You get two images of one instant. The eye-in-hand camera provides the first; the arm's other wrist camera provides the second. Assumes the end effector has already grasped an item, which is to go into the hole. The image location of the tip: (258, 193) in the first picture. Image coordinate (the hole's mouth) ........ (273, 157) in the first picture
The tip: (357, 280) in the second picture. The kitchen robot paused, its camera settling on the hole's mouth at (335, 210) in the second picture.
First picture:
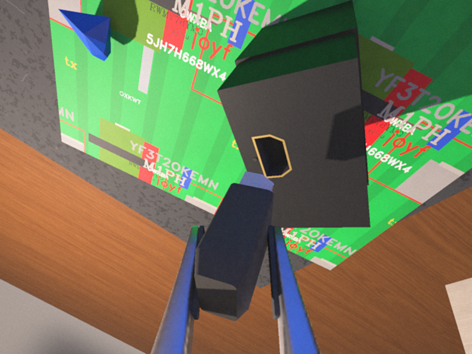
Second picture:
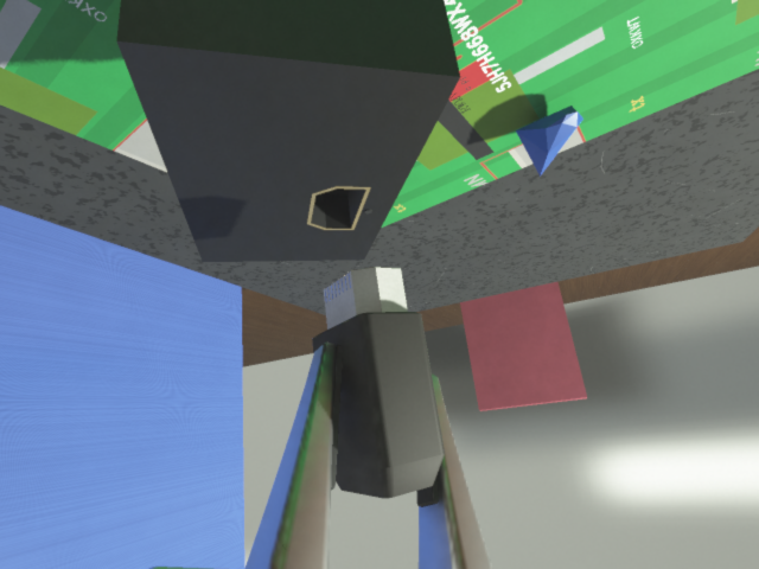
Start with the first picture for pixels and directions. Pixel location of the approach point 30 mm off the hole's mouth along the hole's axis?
(259, 202)

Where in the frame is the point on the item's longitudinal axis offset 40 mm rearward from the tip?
(225, 276)

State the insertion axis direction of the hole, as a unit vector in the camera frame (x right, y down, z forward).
[0.27, -0.63, 0.73]

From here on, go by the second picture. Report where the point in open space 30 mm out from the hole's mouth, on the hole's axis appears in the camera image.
(345, 317)

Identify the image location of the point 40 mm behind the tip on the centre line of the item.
(379, 450)

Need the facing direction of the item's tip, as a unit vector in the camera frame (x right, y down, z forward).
[-0.14, -0.95, 0.27]

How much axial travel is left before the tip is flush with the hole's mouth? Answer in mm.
21 mm

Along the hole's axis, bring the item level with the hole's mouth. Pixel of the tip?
(349, 204)

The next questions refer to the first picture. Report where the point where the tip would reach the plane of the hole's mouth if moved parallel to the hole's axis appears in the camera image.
(268, 163)

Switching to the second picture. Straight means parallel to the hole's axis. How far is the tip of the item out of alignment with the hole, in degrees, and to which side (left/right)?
2 degrees, left

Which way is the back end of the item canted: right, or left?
It's canted right.

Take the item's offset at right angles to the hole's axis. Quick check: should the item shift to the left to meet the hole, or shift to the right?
It should shift to the left.

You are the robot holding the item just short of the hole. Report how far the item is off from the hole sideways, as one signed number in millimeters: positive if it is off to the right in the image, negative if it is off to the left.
+4 mm

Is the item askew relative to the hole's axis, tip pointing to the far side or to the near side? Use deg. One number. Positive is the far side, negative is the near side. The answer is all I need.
-3

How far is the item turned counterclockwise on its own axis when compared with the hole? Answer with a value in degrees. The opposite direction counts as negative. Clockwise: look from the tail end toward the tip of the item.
-18

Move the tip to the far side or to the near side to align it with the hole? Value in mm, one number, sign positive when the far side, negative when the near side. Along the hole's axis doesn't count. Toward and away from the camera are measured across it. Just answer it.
2

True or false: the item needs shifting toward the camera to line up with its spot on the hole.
False

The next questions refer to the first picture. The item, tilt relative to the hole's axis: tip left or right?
Right

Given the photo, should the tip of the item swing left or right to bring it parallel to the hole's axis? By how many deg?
Left, 3°
